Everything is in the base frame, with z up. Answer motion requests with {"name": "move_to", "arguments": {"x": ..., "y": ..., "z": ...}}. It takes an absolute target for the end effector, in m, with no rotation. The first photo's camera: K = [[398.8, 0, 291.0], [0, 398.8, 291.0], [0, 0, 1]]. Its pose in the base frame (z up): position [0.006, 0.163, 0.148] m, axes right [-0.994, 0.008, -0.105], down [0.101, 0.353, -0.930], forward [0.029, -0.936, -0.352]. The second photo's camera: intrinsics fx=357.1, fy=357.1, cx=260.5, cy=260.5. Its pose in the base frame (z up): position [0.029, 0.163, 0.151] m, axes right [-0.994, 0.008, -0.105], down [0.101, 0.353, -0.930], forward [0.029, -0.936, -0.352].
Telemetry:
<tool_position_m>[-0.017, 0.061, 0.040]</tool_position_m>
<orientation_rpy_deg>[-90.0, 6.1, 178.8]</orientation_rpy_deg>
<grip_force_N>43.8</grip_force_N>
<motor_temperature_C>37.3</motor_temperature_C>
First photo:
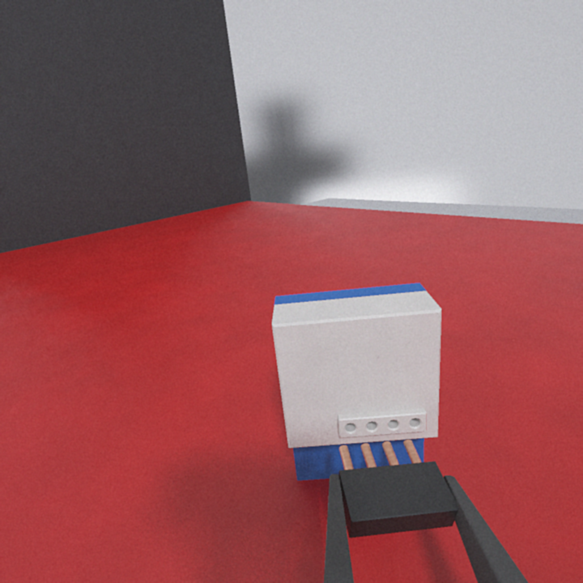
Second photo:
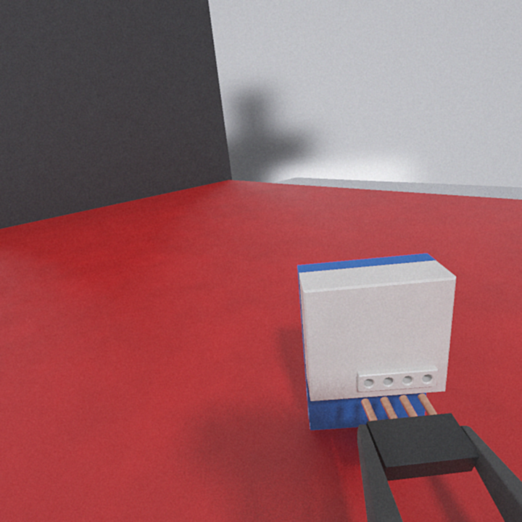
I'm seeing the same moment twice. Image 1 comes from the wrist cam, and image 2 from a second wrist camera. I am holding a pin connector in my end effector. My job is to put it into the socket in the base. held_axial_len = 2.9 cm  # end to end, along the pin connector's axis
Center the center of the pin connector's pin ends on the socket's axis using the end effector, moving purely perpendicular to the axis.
{"name": "move_to", "arguments": {"x": -0.021, "y": 0.061, "z": 0.044}}
